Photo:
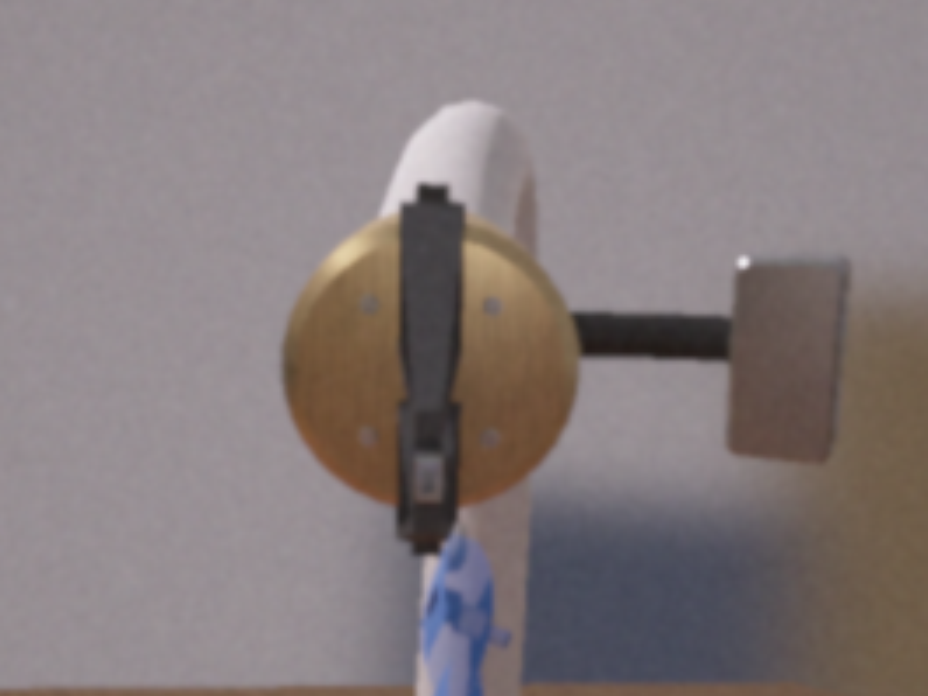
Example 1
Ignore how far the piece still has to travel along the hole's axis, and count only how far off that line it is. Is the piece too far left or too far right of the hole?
right

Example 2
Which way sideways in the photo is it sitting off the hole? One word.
right

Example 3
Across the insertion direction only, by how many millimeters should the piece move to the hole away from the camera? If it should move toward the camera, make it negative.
-1.6 mm

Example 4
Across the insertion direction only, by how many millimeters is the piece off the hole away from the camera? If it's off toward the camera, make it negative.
+1.6 mm

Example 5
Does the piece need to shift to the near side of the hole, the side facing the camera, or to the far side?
near

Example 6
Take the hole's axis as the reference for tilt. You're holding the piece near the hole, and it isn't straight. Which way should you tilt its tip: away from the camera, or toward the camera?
away

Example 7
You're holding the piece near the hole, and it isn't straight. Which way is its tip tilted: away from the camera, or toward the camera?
toward
